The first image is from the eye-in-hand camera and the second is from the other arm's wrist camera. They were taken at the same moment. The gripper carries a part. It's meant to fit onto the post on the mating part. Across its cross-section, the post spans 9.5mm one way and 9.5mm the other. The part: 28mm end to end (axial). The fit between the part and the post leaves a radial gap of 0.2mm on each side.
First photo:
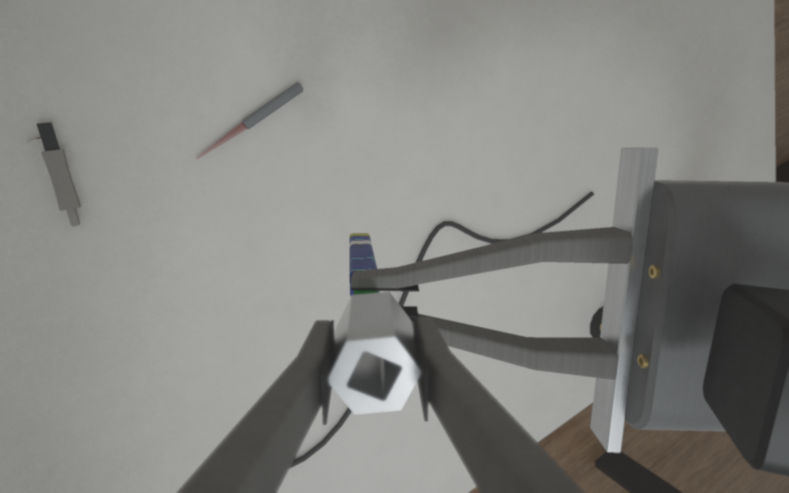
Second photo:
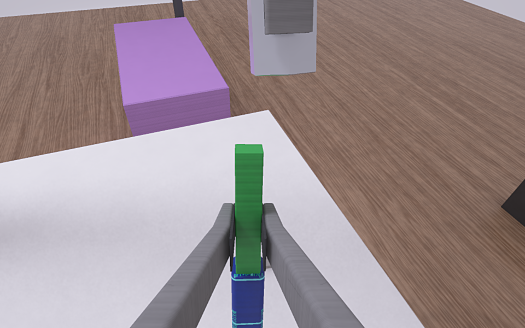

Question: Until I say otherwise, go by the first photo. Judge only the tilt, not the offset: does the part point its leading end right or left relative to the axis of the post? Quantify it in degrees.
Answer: Right, 3°
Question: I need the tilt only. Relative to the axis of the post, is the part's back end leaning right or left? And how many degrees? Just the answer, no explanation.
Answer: Left, 3°
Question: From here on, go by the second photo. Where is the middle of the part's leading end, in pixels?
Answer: (282, 73)
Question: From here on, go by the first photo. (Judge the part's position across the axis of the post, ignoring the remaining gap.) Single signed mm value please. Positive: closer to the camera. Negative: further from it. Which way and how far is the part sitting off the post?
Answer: 10
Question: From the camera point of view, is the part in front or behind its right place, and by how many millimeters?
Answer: In front, 10 mm
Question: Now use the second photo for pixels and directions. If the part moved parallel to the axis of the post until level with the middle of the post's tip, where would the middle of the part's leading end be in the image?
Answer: (278, 149)
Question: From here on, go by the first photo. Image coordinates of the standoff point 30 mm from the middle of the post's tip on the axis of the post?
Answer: (373, 365)
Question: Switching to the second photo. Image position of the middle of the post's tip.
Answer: (248, 148)
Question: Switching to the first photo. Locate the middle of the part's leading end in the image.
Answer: (373, 323)
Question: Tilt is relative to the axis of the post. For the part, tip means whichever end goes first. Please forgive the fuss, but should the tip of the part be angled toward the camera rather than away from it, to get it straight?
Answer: No
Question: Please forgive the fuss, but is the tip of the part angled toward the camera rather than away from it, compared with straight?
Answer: Yes
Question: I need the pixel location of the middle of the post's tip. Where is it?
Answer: (368, 325)
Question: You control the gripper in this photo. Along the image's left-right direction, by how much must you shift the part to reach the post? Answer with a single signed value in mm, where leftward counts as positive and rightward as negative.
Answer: +2 mm
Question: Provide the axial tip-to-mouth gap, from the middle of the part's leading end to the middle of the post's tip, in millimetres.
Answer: 25 mm
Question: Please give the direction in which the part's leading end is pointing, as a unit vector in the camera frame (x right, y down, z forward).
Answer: [-0.05, -0.26, 0.97]
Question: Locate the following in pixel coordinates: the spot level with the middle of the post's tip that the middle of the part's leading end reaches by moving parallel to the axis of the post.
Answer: (369, 296)
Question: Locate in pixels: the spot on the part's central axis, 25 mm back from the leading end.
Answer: (374, 369)
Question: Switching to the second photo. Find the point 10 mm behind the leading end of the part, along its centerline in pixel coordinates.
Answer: (281, 38)
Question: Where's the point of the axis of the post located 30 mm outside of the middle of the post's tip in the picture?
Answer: (249, 54)
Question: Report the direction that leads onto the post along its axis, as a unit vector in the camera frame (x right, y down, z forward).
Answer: [-0.02, 0.93, 0.38]
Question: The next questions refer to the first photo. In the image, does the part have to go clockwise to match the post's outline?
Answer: No.
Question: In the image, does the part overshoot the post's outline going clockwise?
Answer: Yes.
